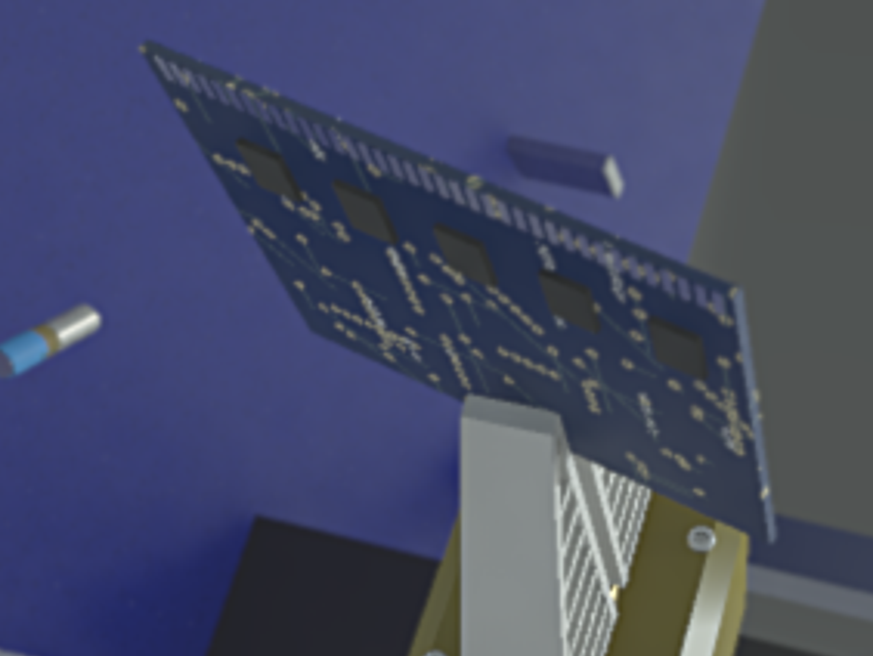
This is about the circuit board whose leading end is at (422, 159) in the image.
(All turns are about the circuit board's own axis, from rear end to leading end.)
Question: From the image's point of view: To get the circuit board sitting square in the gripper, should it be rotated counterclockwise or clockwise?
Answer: Counterclockwise

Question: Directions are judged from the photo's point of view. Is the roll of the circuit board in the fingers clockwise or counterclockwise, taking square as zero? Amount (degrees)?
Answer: Clockwise, 16°

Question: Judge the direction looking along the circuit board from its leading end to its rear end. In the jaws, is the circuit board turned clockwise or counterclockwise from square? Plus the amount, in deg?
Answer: Clockwise, 16°
